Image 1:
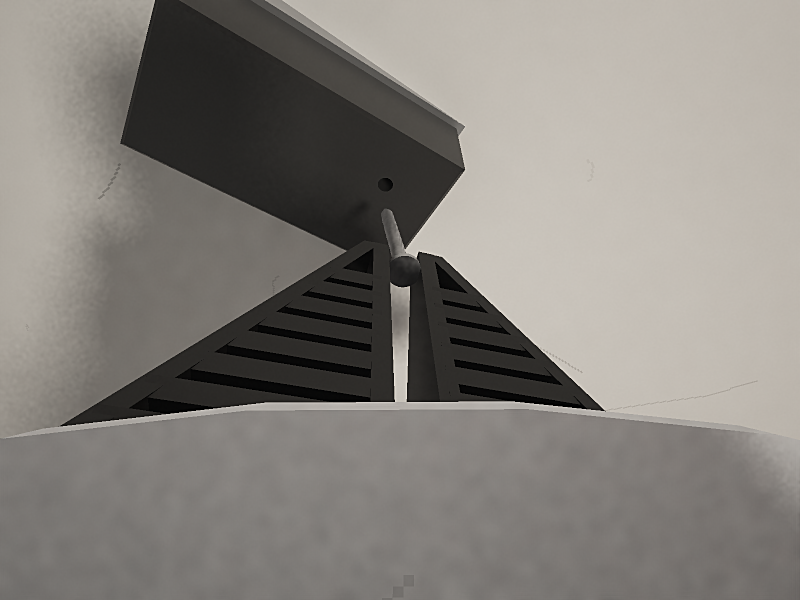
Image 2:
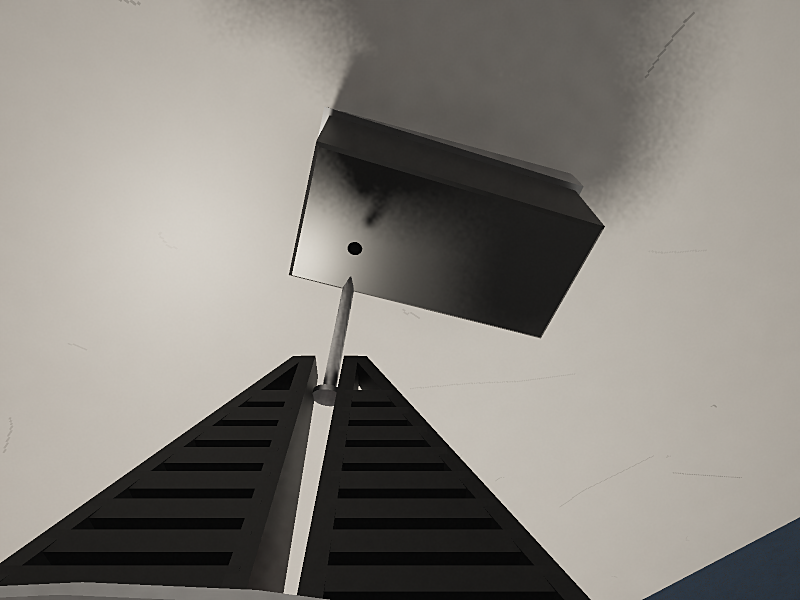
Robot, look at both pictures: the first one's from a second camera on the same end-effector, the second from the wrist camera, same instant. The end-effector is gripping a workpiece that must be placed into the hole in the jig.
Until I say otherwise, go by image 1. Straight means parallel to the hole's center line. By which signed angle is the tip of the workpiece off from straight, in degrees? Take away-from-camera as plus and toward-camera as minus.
+13°
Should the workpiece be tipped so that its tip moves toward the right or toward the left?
Its tip should move toward the right.
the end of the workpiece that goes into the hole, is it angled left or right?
left
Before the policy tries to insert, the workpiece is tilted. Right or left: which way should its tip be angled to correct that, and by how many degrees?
Right, 6 degrees
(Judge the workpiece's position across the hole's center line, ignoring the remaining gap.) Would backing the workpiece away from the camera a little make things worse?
No
